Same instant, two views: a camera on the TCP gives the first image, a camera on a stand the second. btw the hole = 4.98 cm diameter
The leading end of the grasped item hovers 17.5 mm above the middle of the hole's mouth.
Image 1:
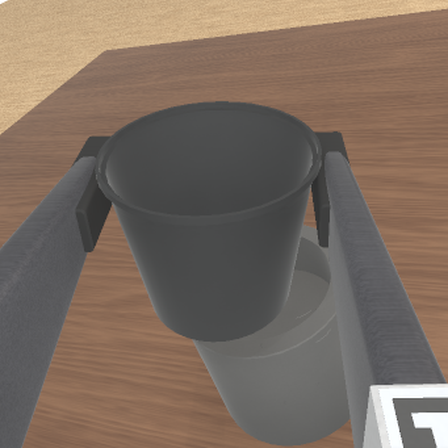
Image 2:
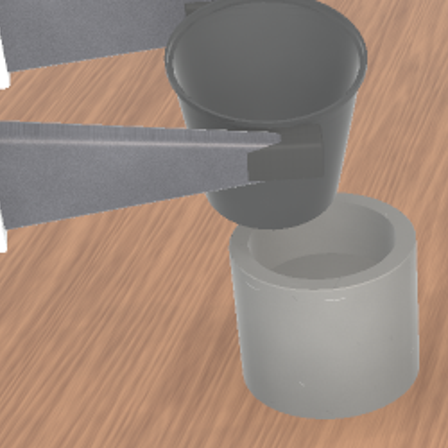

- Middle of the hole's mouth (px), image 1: (263, 281)
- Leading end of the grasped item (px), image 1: (221, 285)
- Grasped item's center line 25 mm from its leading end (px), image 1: (216, 224)
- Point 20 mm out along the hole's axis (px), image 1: (249, 241)
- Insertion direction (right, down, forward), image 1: [0.25, 0.83, 0.50]
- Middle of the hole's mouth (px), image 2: (322, 239)
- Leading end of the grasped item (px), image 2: (271, 182)
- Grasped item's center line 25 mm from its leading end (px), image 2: (268, 123)
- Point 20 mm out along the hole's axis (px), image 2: (318, 186)
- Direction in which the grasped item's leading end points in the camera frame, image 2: [-0.03, 0.58, 0.81]
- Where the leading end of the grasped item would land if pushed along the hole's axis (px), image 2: (275, 228)
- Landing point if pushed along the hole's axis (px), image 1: (236, 320)

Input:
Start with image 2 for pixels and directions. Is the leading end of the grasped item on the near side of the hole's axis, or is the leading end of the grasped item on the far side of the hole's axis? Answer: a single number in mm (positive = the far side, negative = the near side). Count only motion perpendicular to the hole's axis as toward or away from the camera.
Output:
9.4

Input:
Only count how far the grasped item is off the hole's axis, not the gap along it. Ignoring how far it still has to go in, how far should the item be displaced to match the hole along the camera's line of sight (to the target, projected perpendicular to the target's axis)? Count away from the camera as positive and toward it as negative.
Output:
-9.4 mm

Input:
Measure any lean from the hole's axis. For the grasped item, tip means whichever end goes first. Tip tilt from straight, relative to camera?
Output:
14° away from the camera.

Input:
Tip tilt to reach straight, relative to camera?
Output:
14° toward the camera.

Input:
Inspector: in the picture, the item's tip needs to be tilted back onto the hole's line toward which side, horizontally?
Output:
Right

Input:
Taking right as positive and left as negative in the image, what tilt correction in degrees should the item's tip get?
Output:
2°
